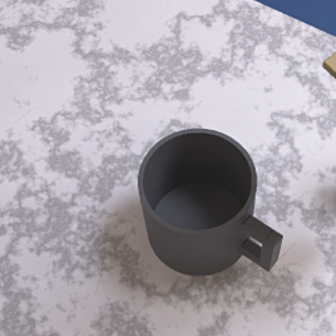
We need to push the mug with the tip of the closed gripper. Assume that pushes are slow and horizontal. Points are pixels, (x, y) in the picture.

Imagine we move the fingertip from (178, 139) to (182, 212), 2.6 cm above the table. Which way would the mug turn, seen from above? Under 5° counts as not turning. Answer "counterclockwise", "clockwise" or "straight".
counterclockwise
